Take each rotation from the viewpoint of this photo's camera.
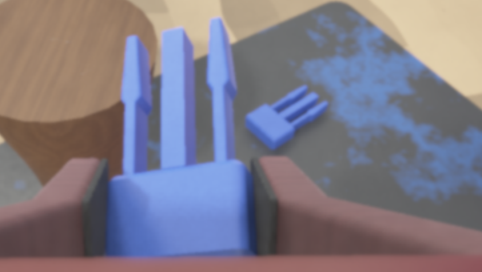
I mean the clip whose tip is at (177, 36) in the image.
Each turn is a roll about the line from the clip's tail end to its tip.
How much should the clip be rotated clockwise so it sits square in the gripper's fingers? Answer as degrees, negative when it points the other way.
19

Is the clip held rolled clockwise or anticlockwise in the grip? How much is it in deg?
19° anticlockwise
